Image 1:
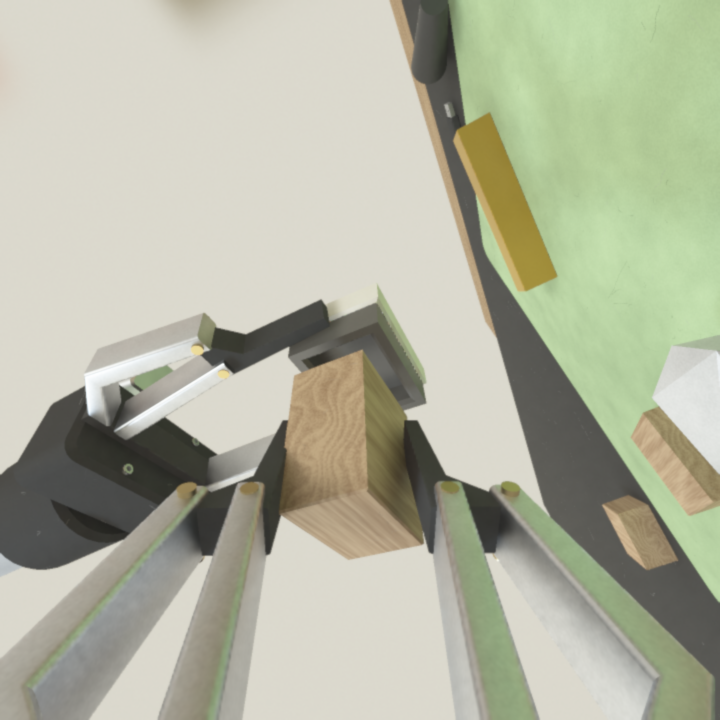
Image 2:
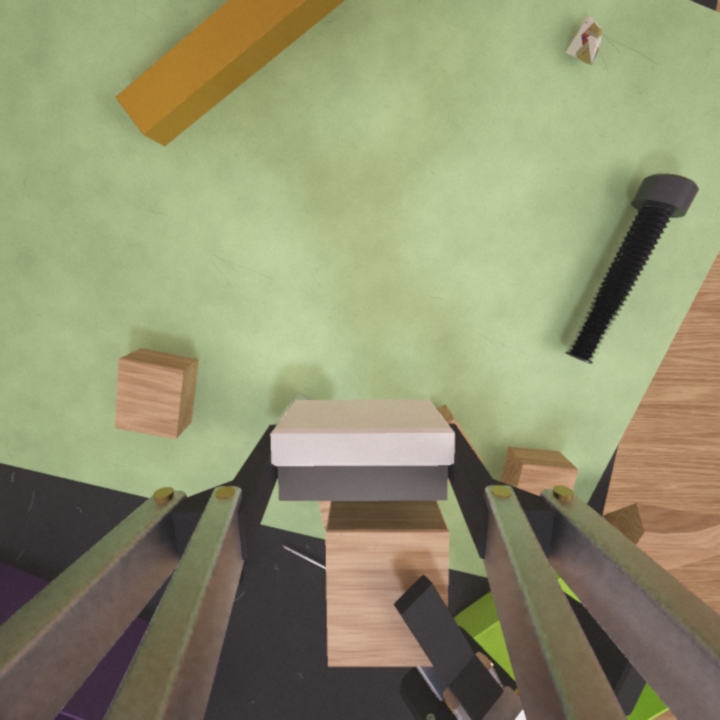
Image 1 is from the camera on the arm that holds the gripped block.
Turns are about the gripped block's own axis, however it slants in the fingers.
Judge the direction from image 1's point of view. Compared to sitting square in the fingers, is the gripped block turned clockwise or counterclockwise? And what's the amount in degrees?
counterclockwise, 27.4 deg

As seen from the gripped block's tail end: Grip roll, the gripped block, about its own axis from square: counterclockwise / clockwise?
counterclockwise

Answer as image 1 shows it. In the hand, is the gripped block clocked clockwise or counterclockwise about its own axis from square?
counterclockwise

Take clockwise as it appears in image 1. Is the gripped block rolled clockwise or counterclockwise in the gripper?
counterclockwise
